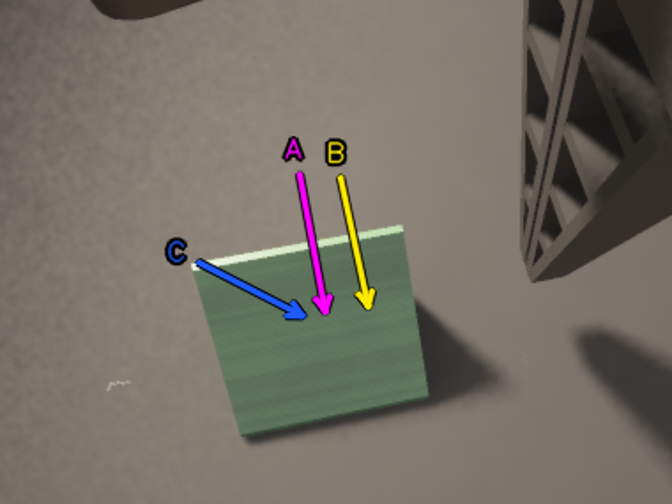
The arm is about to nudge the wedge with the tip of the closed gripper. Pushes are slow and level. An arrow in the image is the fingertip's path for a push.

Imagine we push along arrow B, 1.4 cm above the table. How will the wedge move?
It slides, and turns clockwise by about 35° (seen from above).
